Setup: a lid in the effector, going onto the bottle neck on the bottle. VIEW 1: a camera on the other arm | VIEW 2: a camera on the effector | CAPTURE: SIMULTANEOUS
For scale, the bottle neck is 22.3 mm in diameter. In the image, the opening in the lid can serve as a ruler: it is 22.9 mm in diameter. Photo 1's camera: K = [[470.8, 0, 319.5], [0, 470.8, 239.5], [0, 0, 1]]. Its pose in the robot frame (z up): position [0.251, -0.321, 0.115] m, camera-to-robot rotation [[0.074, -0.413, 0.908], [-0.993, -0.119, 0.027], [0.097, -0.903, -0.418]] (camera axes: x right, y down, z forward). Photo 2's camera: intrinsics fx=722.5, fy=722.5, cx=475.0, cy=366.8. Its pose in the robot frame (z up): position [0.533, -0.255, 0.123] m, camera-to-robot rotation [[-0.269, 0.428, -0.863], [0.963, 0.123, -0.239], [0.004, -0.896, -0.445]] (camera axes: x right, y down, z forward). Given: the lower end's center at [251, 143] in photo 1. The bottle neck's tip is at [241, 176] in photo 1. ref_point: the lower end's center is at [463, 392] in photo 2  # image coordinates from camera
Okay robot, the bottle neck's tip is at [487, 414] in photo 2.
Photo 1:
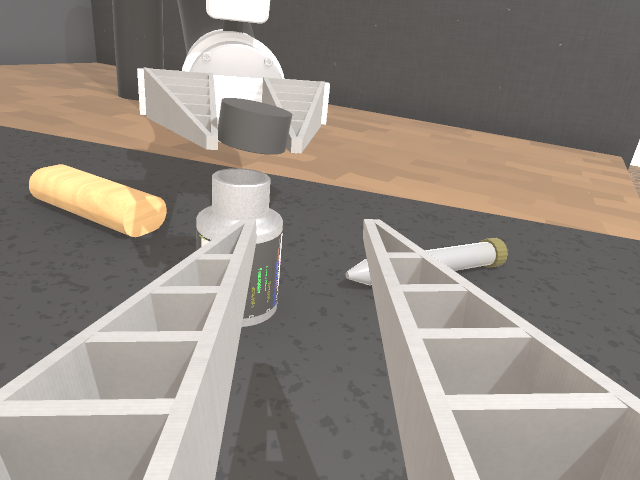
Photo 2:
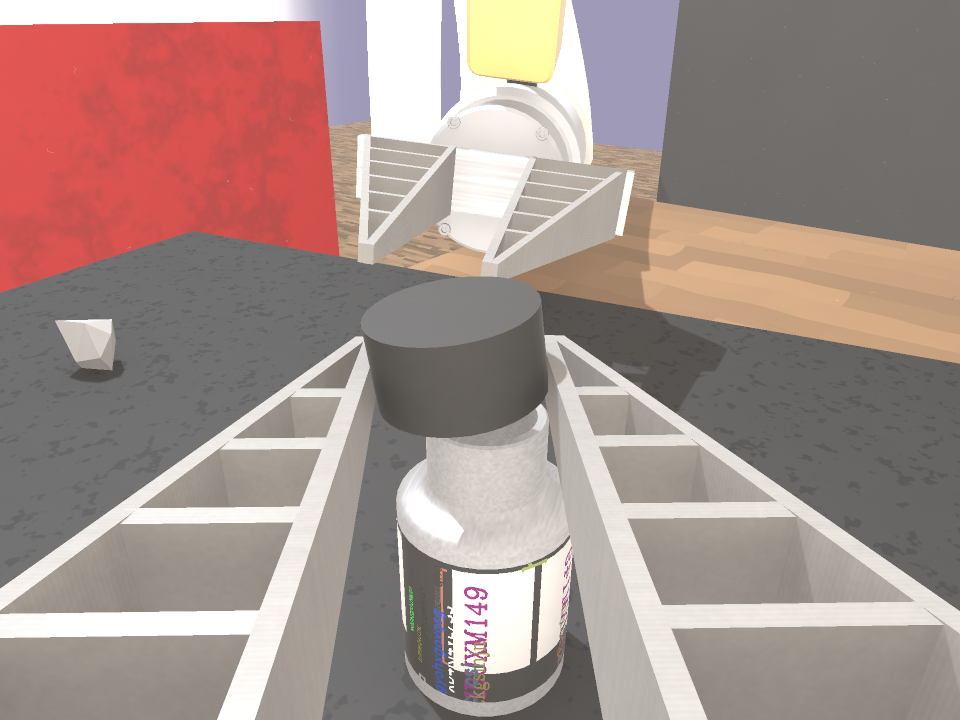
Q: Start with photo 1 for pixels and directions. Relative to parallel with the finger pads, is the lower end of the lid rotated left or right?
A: Left
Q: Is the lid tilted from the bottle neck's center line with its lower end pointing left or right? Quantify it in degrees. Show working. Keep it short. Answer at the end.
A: Lower end at [251, 143]
10 mm back along its center line: [255, 118]
If it were straight, that would be at [252, 118]
The difference has a component of 3.4 px right
At about 2.6 px/mm, that's 3.4 / 2.6 = 1.3 mm
Its upper end leans asin(1.3 / 10) = 7° that way, so its lower end points left
So: Left, 7°
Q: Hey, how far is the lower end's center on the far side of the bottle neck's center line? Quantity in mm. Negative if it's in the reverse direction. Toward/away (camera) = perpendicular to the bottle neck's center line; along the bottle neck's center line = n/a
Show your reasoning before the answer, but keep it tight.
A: Photo 1: lower end at [251, 143], bottle neck at [241, 176]
Photo 2: lower end at [463, 392], bottle neck at [487, 414]
Let g be the gap along the axis, d the offset away from photo 1's camera, and s the offset to the right in photo 1
s ≈ 3.4 mm
In photo 1 it looks 13.0 mm out along the axis: 0.95 g + 0.31 d = 13.0
In photo 2 it looks 3.4 mm out along the axis: 0.86 g - 0.5 d + 0.02 s = 3.4
Solving: g = 10.2 mm, d = 10.8 mm
So: 10.8
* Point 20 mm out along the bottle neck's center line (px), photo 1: [243, 124]
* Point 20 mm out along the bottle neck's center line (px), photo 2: [488, 310]
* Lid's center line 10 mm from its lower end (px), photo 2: [454, 335]
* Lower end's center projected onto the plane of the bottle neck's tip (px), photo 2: [463, 446]
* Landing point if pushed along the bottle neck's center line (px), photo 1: [250, 168]
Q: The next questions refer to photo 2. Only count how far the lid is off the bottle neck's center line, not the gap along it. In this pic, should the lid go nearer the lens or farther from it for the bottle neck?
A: Farther
